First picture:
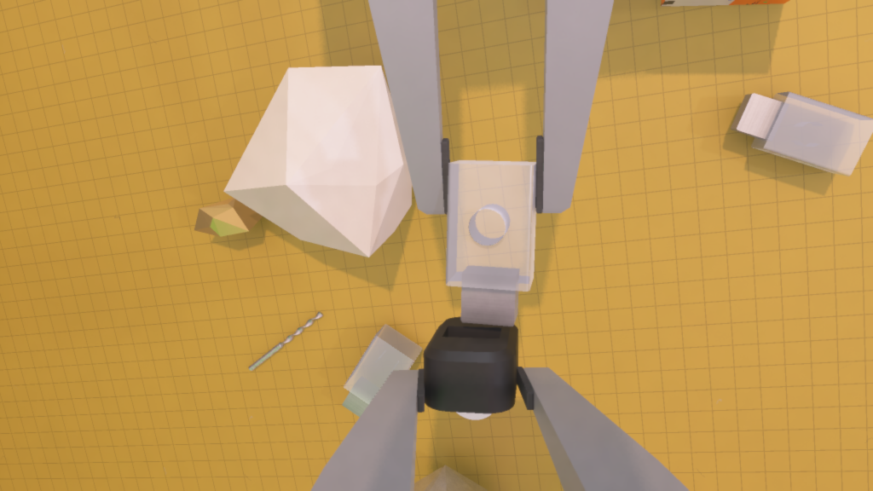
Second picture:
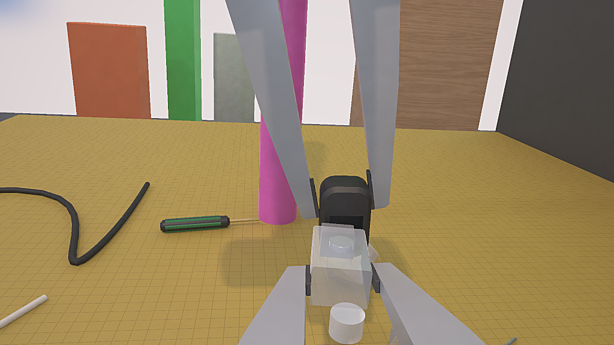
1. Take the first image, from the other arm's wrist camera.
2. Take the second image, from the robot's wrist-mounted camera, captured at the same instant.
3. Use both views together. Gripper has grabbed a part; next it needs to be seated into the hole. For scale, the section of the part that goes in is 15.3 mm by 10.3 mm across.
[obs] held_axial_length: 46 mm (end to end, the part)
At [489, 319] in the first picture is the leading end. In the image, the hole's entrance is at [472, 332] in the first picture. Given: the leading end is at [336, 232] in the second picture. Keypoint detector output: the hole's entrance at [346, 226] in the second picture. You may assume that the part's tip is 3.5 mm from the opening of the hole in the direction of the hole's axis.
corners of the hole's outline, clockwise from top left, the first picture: [447, 326], [501, 327], [499, 338], [442, 336]
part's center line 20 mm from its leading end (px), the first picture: [491, 252]
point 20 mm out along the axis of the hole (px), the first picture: [471, 264]
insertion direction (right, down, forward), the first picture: [0.02, 0.99, 0.14]
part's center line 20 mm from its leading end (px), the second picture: [338, 254]
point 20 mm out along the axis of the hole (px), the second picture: [350, 248]
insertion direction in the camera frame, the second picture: [-0.01, -0.38, 0.93]
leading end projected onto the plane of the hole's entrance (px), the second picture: [336, 229]
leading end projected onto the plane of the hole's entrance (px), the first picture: [489, 330]
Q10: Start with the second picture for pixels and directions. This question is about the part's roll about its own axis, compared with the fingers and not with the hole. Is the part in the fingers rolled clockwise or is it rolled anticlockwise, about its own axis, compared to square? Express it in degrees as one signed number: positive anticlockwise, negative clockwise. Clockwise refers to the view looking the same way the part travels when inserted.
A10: -7
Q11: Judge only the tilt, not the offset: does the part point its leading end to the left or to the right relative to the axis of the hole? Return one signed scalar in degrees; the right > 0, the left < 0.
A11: 2
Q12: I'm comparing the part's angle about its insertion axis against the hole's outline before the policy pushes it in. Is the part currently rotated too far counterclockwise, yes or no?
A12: No.
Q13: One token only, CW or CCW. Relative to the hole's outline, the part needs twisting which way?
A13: CCW
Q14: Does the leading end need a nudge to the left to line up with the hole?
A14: no
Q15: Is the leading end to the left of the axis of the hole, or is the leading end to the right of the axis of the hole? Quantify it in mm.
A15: 5.1 mm left
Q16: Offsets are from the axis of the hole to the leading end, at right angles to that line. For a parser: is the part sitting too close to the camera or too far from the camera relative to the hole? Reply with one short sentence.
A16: It is too far from the camera.
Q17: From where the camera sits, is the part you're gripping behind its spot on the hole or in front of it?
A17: Behind
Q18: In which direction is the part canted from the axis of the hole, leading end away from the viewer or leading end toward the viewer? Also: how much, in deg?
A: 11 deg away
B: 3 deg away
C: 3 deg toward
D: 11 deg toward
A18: B
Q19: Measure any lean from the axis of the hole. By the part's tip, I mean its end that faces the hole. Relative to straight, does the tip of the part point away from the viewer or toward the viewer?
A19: away
